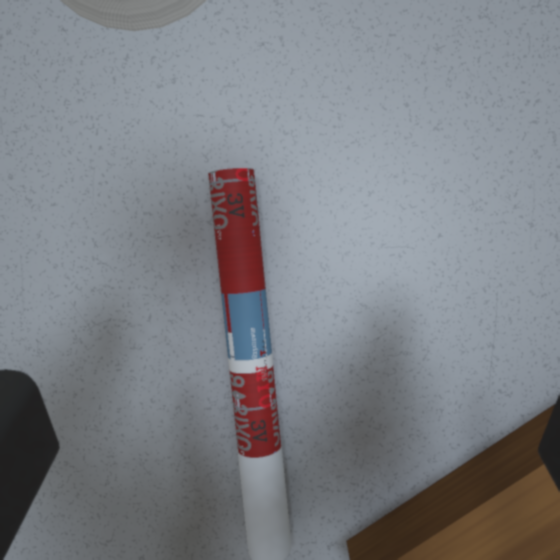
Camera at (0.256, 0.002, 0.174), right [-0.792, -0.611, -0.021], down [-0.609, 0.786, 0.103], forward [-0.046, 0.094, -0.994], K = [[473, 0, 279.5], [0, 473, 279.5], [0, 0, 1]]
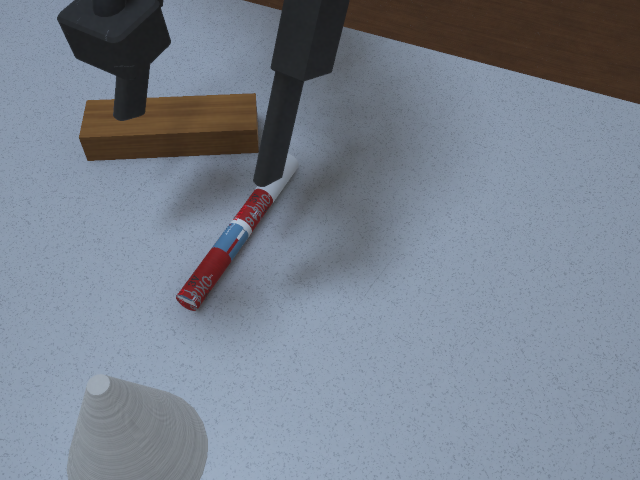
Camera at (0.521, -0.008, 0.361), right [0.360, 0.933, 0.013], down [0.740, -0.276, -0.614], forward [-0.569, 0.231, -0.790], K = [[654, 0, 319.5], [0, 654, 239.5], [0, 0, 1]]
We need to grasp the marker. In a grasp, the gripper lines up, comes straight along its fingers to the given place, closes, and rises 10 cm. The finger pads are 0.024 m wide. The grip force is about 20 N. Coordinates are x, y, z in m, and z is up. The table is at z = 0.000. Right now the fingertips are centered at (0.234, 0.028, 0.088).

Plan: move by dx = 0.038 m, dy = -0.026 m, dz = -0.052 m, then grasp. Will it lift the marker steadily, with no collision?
No

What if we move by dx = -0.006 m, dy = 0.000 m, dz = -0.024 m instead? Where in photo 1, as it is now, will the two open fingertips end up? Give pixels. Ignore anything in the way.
(124, 387) and (510, 389)
